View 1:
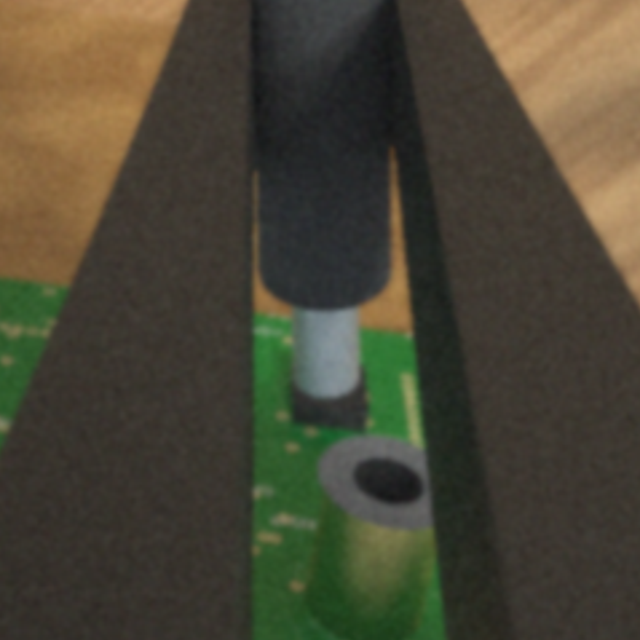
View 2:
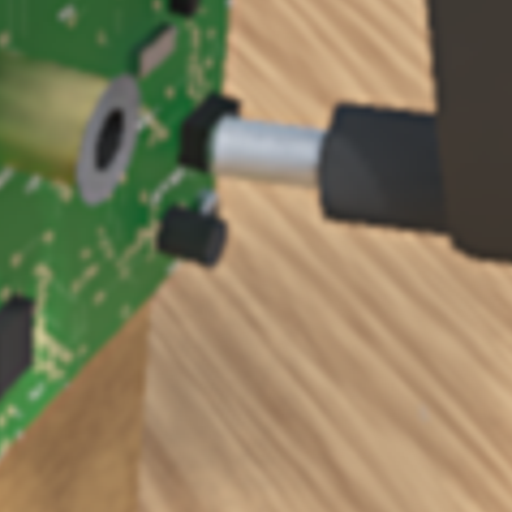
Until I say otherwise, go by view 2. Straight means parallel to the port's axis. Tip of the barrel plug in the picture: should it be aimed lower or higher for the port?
higher
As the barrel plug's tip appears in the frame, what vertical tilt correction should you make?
Tip tilted up
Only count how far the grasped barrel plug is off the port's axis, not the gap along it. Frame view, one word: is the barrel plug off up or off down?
up
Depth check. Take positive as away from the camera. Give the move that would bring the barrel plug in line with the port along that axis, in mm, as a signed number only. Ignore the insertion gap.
-6.3
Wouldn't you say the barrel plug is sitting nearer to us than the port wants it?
No
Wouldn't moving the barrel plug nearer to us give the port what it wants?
Yes
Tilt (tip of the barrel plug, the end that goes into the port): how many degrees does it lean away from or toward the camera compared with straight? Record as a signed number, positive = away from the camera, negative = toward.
-7°
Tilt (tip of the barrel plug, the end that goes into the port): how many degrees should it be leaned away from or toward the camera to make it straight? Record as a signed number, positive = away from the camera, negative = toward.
7°
